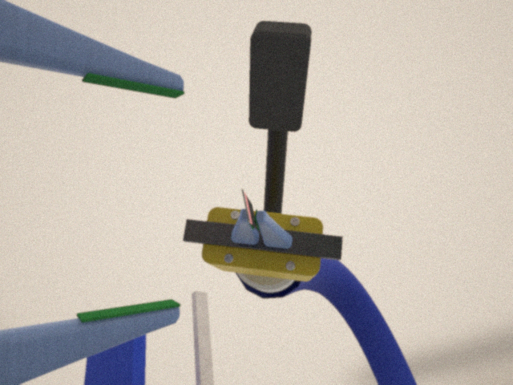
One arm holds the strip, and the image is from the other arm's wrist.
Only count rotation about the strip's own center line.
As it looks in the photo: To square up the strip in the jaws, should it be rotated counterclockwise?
no
